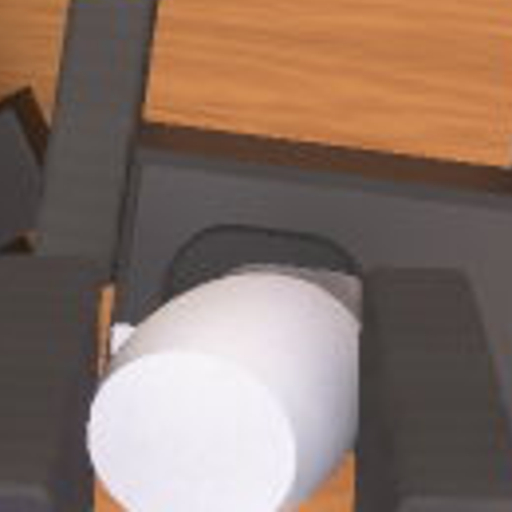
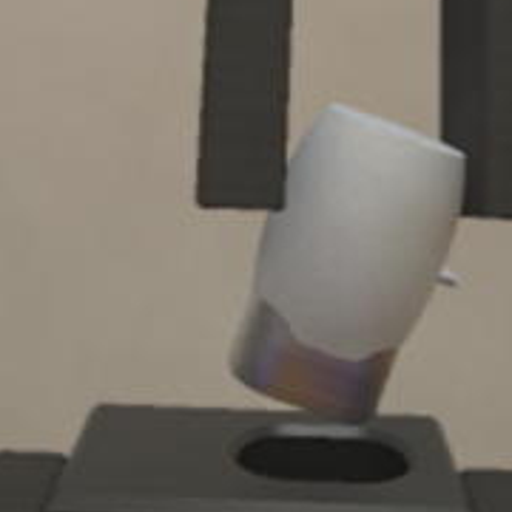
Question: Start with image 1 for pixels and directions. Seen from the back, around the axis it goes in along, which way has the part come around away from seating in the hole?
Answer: Counterclockwise

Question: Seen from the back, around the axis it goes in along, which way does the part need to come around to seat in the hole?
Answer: Clockwise

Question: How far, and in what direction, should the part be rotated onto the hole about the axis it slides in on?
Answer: 5.8 degrees clockwise

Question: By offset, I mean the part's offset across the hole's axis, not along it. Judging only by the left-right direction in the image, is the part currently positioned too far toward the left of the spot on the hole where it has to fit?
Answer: No

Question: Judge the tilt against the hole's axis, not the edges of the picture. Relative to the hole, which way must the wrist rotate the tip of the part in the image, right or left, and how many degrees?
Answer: Left, 17.8 degrees

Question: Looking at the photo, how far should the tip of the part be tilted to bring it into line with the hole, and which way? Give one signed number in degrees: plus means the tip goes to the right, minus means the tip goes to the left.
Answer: -17.8°

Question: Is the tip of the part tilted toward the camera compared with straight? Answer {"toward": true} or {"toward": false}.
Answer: {"toward": false}

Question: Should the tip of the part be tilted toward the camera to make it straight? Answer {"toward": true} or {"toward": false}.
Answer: {"toward": true}

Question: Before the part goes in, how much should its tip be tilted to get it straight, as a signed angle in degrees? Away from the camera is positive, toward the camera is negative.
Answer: -5.5°
